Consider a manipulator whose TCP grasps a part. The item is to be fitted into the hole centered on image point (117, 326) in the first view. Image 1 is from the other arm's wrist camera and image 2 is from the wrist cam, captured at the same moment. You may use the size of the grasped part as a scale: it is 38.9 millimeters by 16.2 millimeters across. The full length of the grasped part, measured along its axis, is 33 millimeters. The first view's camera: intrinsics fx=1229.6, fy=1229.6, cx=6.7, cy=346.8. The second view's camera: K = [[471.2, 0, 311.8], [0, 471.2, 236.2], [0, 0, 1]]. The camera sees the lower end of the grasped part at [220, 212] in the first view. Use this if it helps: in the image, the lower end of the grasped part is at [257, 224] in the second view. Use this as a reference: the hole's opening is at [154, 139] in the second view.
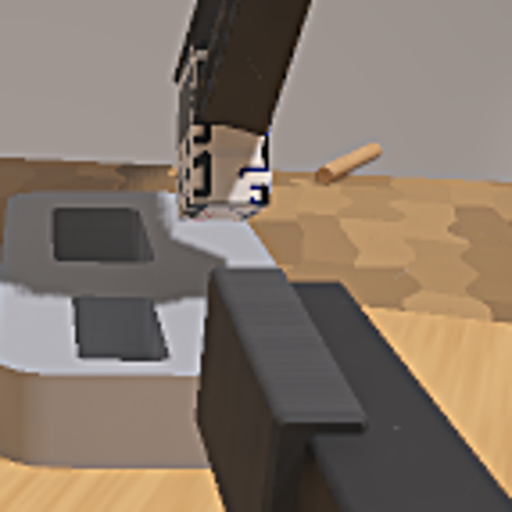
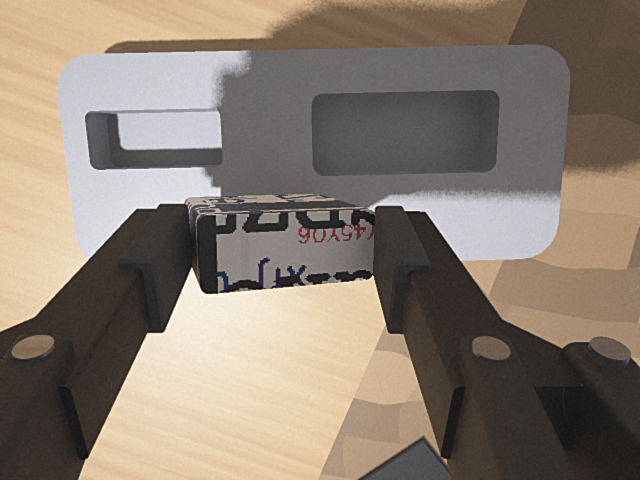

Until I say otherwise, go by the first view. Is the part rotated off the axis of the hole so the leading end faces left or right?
Right
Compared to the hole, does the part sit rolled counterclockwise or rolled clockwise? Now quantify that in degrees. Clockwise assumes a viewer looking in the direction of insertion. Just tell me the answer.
2° clockwise
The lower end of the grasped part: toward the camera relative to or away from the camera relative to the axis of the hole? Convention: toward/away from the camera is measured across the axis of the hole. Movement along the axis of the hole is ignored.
Away
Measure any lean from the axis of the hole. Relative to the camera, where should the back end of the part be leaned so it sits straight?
Toward the camera
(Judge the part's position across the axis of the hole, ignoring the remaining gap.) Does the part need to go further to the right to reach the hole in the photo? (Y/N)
N
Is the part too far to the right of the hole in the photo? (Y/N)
Y
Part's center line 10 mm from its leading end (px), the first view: [221, 166]
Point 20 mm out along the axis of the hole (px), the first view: [121, 227]
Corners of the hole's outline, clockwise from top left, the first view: [71, 296], [152, 296], [171, 361], [77, 360]
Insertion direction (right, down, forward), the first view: [0.00, 0.94, 0.33]
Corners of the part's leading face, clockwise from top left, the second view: [183, 197], [323, 193], [322, 249], [186, 258]
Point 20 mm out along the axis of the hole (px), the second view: [129, 139]
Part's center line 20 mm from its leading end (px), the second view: [276, 238]
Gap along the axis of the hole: 1.57 cm
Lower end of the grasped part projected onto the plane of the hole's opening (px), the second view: [262, 215]
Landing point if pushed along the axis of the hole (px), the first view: [216, 282]
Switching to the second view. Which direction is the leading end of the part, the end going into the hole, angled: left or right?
left
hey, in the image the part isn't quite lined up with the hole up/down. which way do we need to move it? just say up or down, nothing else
up
